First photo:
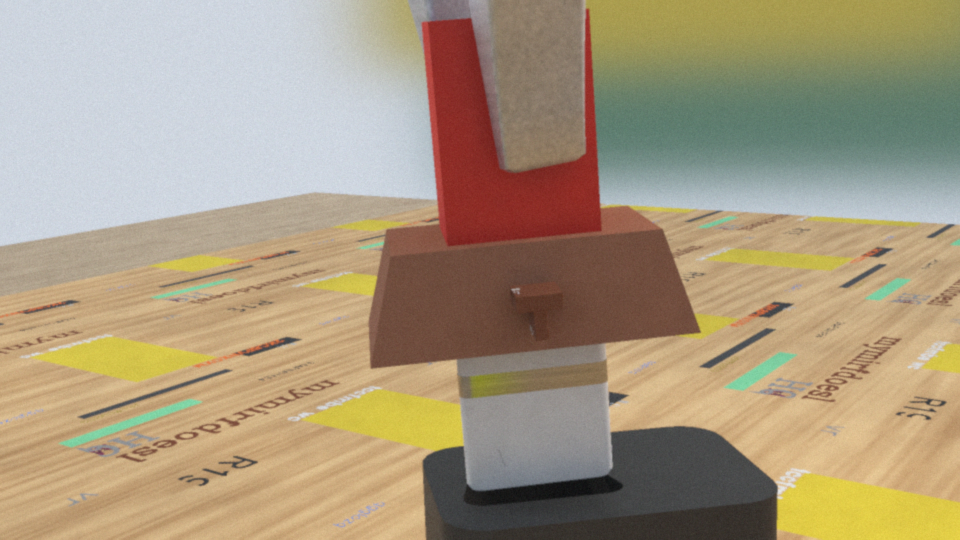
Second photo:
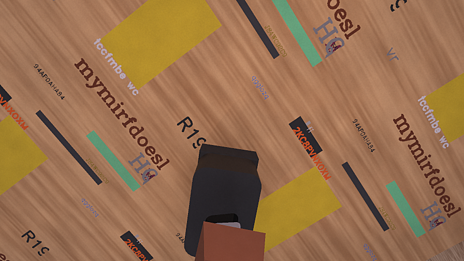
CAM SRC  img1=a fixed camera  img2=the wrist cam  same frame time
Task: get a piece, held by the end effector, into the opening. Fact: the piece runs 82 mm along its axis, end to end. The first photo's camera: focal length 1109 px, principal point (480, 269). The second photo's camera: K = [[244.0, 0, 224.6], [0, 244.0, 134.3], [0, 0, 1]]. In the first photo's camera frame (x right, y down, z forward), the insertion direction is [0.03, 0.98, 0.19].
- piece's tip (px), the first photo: (534, 466)
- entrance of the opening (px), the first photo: (535, 478)
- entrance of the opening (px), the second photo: (219, 232)
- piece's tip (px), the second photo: (222, 237)
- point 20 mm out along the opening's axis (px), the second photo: (218, 255)
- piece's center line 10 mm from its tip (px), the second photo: (222, 249)
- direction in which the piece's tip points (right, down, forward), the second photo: [0.00, -0.27, 0.96]
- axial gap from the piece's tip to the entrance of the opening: 0.34 cm
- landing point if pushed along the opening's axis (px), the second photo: (222, 234)
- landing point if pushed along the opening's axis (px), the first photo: (535, 483)
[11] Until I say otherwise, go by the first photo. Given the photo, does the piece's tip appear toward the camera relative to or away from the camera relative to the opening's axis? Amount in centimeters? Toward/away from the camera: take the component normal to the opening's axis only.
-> 0.22 cm toward
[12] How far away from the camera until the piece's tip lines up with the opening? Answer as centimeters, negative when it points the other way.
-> 0.22
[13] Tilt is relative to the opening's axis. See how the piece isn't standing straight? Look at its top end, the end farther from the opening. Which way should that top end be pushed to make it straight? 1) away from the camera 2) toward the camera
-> 1
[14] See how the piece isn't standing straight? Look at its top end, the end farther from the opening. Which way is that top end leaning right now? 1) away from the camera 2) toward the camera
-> 2
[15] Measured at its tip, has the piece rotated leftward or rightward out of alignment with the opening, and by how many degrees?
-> Rightward, 3°
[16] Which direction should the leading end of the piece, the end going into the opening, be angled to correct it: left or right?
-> left
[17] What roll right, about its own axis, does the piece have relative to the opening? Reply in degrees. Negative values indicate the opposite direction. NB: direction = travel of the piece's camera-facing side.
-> -4
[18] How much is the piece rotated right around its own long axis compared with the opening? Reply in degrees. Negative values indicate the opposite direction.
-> -4
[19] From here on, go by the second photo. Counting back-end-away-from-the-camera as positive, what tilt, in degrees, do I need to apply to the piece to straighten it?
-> -3 degrees
